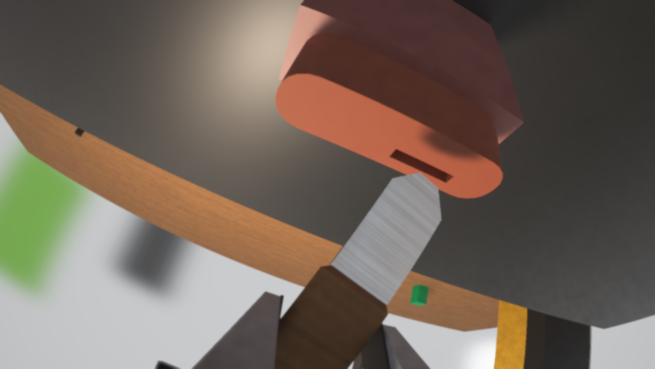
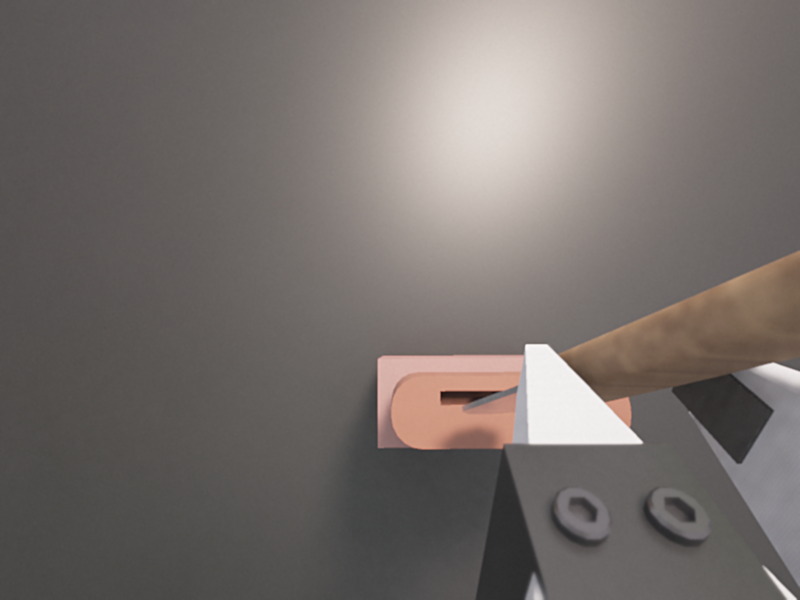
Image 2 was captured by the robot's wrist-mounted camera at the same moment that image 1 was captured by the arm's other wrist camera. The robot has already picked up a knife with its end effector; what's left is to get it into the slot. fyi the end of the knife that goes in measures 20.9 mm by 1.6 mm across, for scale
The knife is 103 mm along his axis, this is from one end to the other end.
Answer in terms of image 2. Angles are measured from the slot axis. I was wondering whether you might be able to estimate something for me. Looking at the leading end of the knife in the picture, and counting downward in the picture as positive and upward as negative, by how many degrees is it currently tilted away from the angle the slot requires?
+17°
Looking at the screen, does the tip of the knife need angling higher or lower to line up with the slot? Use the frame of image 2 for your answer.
Higher
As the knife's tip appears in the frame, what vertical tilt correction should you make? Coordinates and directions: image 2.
Tip tilted up
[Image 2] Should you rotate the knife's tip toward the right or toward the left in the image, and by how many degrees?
Toward the right, 18°
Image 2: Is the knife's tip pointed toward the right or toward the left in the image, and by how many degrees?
Toward the left, 18°
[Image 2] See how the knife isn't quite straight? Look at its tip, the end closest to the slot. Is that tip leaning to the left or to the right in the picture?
Left
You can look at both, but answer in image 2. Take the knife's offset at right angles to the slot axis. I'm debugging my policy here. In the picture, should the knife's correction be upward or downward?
Upward
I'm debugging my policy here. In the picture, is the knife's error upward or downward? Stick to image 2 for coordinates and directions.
Downward
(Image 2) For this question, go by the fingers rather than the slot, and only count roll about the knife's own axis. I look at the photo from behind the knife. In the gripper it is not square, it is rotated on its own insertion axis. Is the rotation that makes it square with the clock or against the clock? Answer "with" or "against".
with
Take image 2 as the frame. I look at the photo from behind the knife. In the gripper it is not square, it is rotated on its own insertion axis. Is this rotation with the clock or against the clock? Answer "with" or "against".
against
